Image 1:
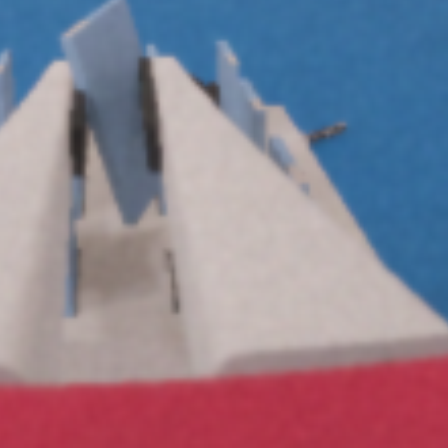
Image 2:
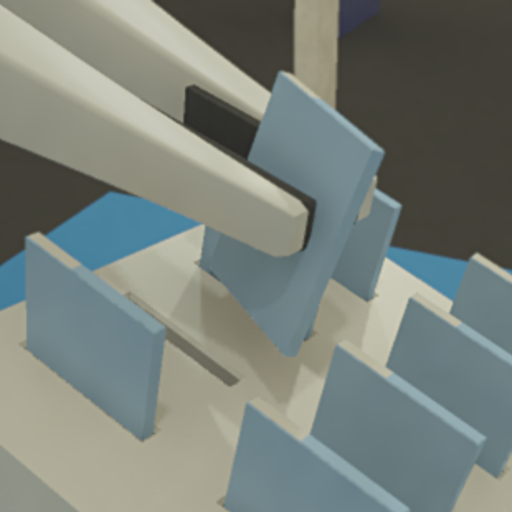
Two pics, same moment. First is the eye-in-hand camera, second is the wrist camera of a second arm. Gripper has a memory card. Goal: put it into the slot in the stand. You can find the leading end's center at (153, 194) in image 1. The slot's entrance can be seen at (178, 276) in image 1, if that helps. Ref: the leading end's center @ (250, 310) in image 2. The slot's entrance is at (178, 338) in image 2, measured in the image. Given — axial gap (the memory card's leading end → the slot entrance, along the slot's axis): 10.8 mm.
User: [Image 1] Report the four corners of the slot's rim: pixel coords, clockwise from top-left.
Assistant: (166, 246), (180, 245), (191, 310), (175, 311)
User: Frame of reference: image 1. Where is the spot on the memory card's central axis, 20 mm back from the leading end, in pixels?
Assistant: (116, 84)
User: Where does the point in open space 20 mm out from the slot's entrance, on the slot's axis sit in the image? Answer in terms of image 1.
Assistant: (175, 160)
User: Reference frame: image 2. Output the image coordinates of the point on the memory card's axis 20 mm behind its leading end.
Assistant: (297, 190)
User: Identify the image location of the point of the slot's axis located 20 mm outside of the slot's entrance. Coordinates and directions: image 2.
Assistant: (193, 232)
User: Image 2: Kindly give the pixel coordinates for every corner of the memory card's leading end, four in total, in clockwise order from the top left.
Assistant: (208, 268), (219, 269), (295, 357), (284, 357)
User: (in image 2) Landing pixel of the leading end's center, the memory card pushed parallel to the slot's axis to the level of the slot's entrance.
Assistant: (239, 364)
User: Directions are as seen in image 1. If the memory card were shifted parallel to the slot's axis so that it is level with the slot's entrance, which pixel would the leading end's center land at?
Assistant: (155, 252)
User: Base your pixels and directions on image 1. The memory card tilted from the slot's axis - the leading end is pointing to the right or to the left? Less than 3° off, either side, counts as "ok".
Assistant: right
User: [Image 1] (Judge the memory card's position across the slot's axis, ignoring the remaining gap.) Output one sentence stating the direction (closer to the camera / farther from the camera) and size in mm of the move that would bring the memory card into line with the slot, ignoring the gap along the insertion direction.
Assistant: Move it 9.8 mm closer to the camera.
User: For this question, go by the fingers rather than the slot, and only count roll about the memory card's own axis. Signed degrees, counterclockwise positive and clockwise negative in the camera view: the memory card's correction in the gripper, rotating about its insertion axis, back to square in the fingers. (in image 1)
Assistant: 21°
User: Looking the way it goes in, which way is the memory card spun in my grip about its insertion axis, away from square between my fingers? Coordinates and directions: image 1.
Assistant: Clockwise
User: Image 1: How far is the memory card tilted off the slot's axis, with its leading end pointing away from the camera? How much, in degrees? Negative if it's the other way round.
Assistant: +1
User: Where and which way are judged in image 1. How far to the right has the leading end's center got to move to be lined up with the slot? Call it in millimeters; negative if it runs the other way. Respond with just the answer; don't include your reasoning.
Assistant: +3.7
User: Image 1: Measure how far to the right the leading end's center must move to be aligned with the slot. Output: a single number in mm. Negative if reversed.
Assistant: +3.7
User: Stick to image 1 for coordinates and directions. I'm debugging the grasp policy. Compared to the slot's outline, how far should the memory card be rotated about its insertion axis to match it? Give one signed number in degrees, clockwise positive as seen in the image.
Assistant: -21°
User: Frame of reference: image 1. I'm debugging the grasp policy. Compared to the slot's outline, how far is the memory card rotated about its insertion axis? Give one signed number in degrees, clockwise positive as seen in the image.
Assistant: 21°
